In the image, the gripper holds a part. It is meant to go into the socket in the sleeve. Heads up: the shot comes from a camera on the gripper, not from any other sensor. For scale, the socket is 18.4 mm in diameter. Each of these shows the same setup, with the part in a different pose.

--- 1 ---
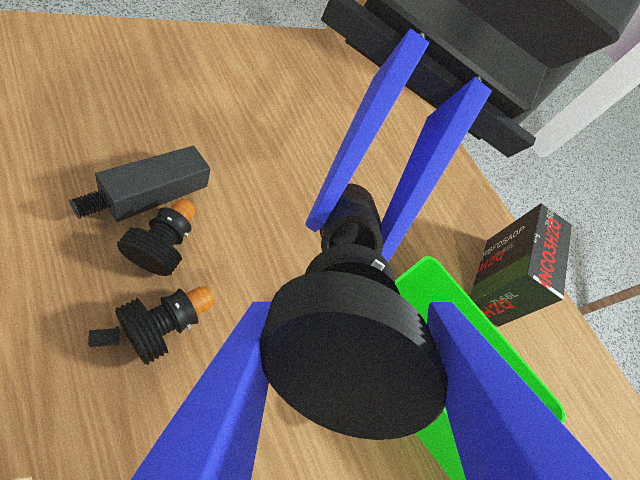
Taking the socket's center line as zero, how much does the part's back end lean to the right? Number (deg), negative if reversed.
0
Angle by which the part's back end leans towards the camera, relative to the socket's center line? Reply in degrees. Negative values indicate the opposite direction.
0
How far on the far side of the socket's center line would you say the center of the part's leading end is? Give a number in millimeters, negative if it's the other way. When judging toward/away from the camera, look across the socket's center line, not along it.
-1.0
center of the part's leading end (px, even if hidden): [347, 262]
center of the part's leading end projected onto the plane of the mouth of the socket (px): [346, 243]

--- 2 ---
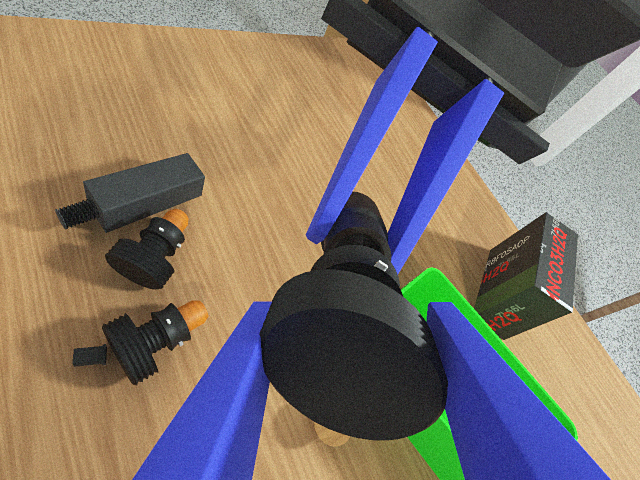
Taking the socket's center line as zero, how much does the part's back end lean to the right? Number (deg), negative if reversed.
-3
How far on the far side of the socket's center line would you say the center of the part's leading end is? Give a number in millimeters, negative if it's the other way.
0.2
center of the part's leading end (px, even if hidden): [352, 264]
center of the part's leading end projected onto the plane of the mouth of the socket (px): [352, 260]

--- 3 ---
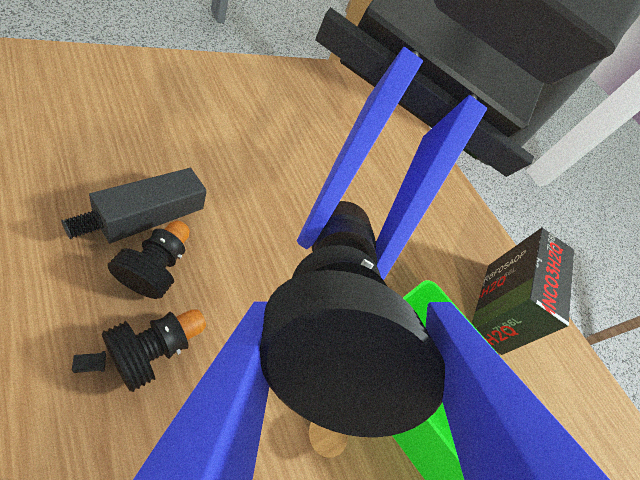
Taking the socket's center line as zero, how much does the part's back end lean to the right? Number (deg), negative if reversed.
6
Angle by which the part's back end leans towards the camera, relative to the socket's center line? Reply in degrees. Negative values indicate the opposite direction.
-3
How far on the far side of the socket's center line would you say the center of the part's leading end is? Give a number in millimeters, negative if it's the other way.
-2.5
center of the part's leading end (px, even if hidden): [330, 265]
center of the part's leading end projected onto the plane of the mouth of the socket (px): [331, 256]

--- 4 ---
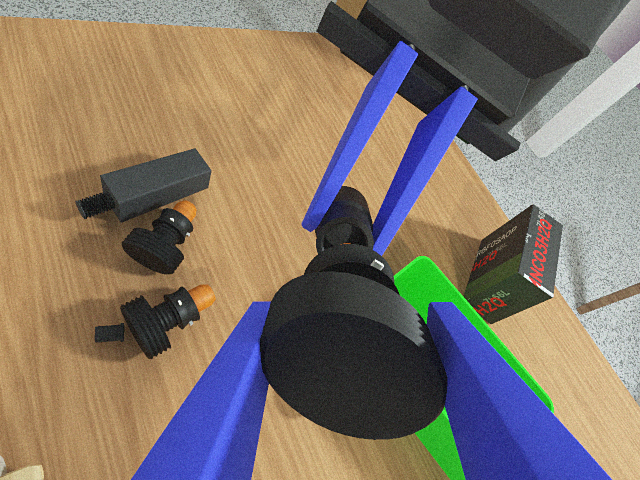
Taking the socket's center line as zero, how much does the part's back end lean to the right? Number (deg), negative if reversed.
0
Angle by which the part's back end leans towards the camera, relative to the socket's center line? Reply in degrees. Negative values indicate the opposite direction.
0
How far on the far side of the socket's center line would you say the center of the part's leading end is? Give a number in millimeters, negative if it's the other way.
-4.6
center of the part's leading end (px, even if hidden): [346, 262]
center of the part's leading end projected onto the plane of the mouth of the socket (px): [344, 234]
